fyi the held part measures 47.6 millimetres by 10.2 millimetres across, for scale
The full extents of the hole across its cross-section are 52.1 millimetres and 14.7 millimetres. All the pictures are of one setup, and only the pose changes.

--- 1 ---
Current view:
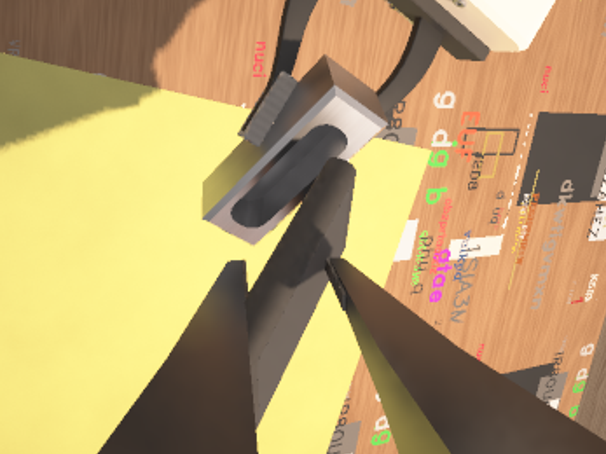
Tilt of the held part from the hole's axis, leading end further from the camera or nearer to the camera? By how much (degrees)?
Nearer, 2 deg
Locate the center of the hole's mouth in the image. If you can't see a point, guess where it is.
(286, 179)
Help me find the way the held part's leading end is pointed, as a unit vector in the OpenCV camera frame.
[0.45, -0.61, 0.65]

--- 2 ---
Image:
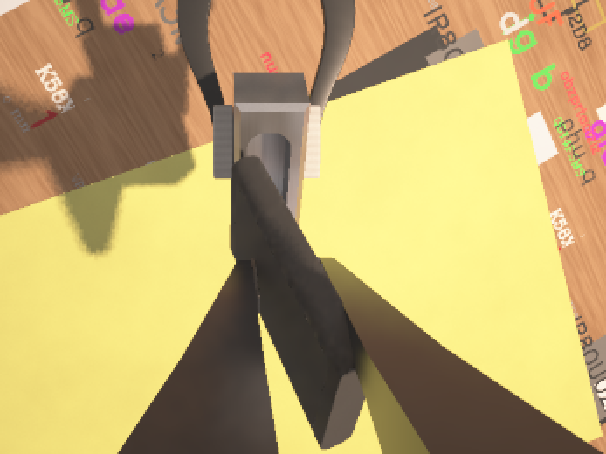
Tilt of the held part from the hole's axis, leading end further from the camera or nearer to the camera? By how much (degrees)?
Nearer, 9 deg
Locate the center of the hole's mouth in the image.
(266, 194)
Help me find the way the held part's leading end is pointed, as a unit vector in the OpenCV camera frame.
[-0.38, -0.63, 0.68]

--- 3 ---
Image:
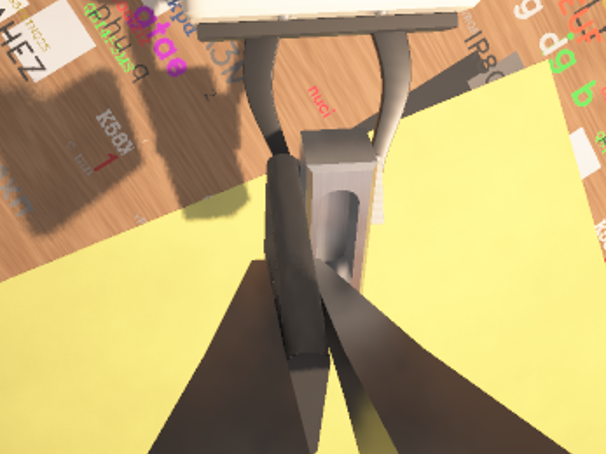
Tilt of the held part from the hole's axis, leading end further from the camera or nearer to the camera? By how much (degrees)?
0 deg
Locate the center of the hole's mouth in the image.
(336, 243)
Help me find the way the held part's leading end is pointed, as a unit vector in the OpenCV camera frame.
[-0.06, -0.57, 0.82]

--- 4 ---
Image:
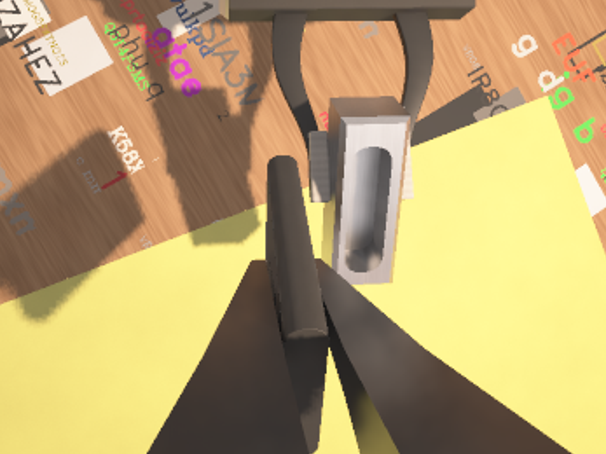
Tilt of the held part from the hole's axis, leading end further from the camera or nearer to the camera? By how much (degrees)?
Nearer, 6 deg
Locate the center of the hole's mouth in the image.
(367, 212)
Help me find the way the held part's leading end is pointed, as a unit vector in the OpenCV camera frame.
[-0.05, -0.49, 0.87]

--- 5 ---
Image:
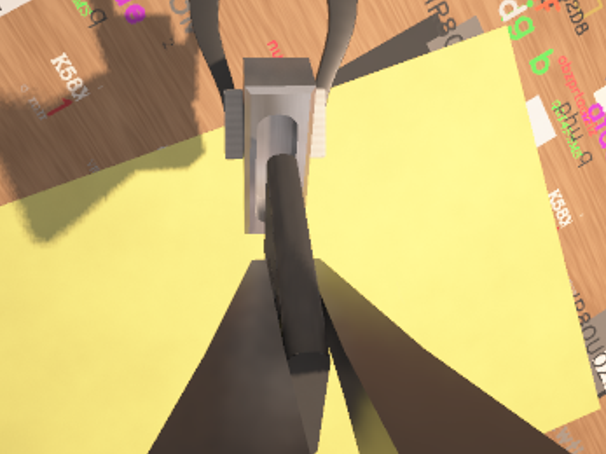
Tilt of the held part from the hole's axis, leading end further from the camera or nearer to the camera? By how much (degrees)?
0 deg
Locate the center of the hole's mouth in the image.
(275, 172)
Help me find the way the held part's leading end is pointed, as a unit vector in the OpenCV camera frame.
[-0.06, -0.57, 0.82]
